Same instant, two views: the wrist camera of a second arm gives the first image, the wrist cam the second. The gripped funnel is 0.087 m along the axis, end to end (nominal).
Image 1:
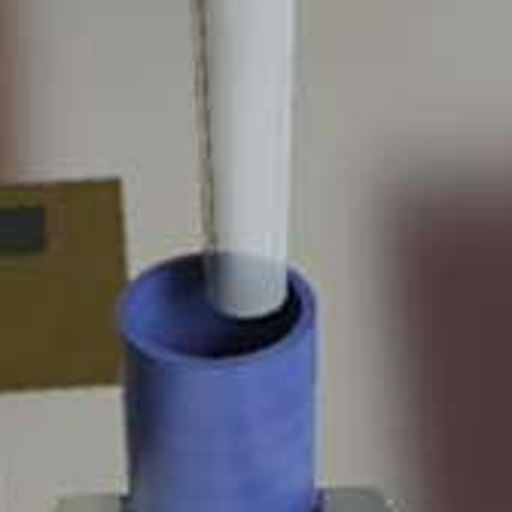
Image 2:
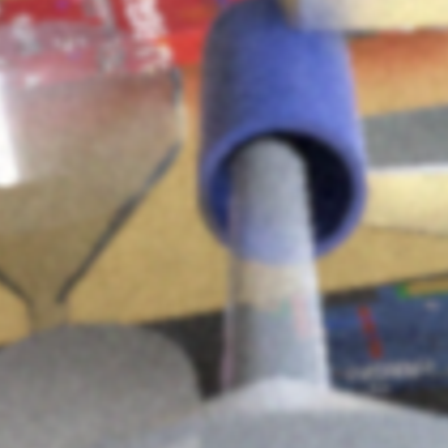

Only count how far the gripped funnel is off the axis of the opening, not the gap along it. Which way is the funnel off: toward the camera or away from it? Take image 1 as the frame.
Away from the camera, 1.6 mm.
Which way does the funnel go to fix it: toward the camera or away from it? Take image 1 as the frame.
Toward the camera, 1.6 mm.
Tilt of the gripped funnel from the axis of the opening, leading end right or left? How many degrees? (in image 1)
0°
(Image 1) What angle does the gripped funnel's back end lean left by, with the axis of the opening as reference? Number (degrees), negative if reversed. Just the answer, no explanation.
0
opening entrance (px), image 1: (217, 305)
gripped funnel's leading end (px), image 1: (245, 293)
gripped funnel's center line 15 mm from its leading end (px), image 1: (243, 150)
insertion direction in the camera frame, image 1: [0.01, 0.93, 0.38]
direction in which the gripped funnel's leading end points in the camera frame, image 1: [0.01, 0.93, 0.38]
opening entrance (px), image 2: (282, 192)
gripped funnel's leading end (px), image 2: (266, 172)
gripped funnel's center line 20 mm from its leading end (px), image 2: (271, 280)
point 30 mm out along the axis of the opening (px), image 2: (292, 367)
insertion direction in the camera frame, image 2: [-0.07, -0.39, 0.92]
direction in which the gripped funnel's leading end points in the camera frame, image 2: [-0.07, -0.39, 0.92]
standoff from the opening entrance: 0.0001 m
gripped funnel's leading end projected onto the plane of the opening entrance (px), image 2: (266, 171)
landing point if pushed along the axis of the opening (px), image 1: (245, 294)
